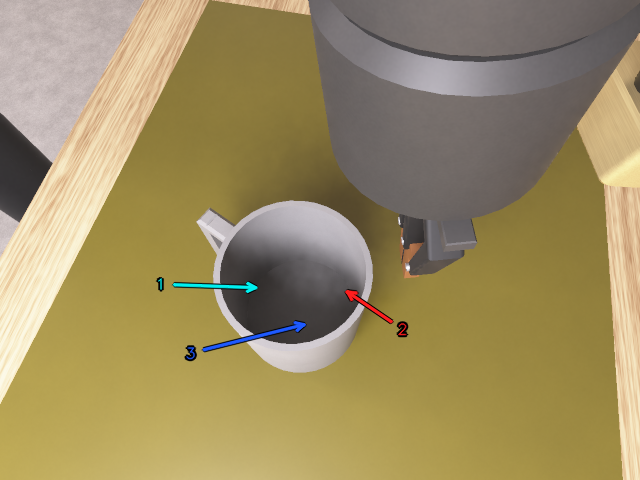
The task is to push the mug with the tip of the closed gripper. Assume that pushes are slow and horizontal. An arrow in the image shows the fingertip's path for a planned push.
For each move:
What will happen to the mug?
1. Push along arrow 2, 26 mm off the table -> It slides, and turns counterclockwise by about 20° (seen from above).
